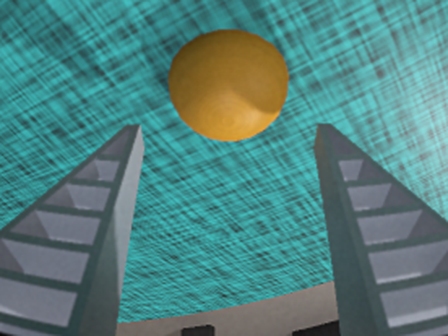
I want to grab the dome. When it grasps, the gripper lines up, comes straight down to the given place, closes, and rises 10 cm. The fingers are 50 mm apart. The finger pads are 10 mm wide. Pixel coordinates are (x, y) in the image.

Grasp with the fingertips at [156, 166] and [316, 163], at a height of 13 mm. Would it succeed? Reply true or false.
false
